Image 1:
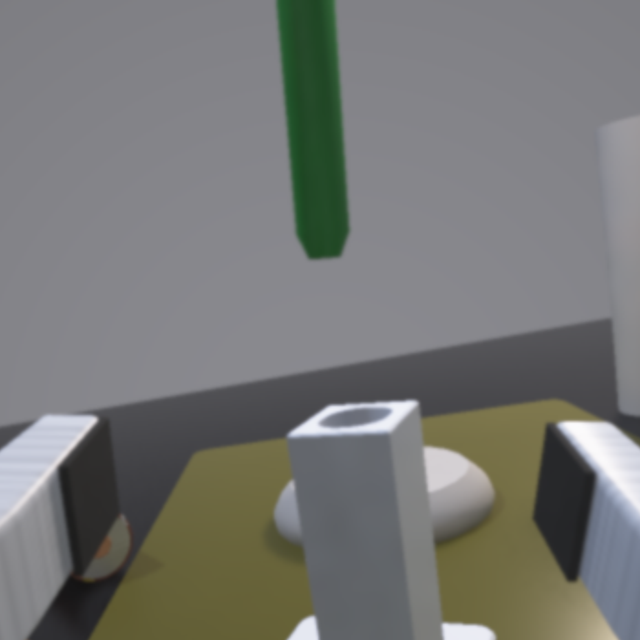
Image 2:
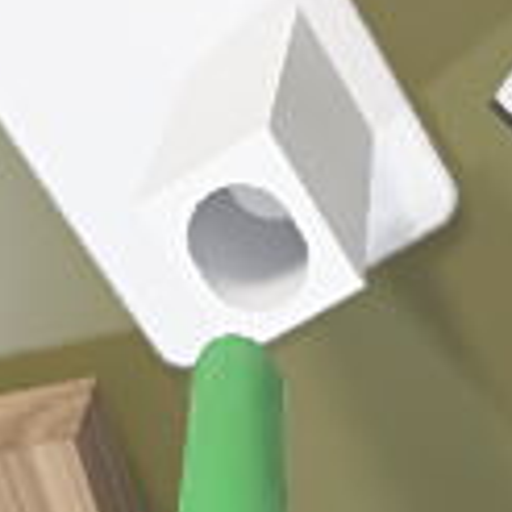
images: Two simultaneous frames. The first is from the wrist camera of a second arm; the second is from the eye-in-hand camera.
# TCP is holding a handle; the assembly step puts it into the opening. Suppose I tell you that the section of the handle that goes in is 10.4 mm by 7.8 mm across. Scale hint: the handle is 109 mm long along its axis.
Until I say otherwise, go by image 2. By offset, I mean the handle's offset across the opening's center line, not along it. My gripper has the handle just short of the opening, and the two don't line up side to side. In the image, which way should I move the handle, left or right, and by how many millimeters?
Left, 2.0 mm
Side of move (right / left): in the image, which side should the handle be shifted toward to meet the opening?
Left
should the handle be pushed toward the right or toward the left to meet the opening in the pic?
toward the left
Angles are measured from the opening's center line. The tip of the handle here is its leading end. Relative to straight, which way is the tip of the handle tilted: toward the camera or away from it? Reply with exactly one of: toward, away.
away
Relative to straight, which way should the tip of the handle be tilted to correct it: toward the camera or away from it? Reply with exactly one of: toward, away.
toward
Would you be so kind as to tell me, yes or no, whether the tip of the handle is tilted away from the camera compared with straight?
Yes
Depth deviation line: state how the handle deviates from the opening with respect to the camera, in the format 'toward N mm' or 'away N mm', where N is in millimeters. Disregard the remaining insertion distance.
away 2.7 mm
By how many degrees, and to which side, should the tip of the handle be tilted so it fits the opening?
3° to the right
